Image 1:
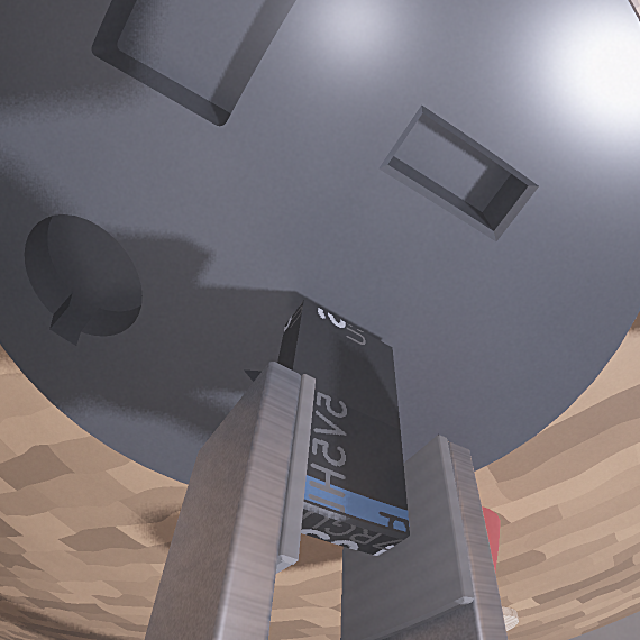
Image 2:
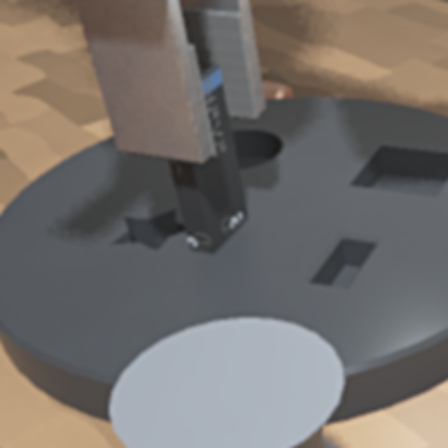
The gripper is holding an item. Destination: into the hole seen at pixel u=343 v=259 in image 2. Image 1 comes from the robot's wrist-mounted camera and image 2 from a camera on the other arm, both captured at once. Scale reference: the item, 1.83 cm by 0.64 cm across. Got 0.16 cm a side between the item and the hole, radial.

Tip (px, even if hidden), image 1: [339, 334]
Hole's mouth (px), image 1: [462, 177]
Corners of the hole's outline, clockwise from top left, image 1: [423, 114], [530, 188], [495, 234], [388, 166]
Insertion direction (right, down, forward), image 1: [0.02, -0.39, 0.92]
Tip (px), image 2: [219, 230]
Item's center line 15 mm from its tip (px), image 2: [207, 175]
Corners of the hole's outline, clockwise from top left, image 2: [341, 234], [377, 239], [345, 286], [307, 279]
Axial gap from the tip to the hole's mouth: 2 mm
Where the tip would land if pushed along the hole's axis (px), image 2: [221, 237]
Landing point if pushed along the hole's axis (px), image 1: [339, 328]
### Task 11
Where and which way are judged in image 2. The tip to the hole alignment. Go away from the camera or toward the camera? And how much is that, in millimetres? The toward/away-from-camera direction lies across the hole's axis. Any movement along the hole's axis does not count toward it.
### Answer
Toward, 18 mm
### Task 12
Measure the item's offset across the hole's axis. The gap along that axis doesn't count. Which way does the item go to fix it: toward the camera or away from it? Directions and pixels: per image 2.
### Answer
Toward the camera, 18 mm.
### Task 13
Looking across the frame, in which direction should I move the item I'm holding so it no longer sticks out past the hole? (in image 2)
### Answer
To the right.
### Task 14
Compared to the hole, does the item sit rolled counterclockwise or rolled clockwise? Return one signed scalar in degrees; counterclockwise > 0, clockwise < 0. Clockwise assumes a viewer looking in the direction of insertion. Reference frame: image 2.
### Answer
-2
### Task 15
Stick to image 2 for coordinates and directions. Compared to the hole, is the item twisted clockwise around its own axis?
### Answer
Yes
